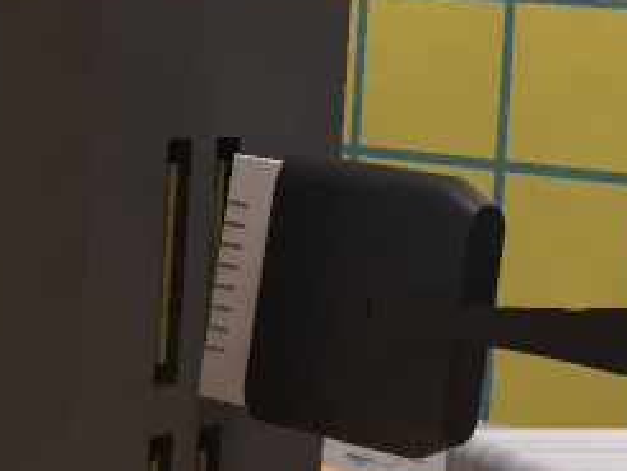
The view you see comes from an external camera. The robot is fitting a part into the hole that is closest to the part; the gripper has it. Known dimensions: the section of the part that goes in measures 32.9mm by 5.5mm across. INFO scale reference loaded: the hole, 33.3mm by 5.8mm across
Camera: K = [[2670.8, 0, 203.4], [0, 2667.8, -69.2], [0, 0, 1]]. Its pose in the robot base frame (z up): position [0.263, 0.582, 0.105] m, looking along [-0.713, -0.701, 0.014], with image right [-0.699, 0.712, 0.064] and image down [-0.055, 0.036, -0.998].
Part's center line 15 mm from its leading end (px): (311, 292)
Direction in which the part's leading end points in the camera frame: [-0.73, -0.06, 0.68]
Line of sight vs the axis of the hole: 58°
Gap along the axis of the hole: 1.2 mm
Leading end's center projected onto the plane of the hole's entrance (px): (220, 274)
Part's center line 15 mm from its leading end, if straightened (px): (322, 288)
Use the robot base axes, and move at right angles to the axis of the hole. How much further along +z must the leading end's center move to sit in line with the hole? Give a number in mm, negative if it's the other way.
2.1
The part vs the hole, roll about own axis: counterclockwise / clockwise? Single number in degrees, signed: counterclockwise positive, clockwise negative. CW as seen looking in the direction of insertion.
-6
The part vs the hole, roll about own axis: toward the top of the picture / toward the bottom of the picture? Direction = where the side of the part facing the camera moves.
Up
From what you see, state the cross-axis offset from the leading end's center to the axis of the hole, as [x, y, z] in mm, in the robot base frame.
[0.1, 0.0, 2.1]
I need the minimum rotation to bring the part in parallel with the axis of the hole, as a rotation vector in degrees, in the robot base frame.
[1, 0, 10]
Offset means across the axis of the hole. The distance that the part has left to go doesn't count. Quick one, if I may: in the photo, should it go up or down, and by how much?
Up, 2.1 mm
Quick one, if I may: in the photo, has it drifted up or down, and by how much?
Down, 2.1 mm
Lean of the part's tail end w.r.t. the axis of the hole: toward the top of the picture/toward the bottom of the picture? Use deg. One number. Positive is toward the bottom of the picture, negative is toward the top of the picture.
3
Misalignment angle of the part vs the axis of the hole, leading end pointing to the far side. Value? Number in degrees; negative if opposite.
9
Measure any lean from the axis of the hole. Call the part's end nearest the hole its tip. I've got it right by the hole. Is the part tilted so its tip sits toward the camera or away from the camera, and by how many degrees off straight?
Tip away from the camera, 9°
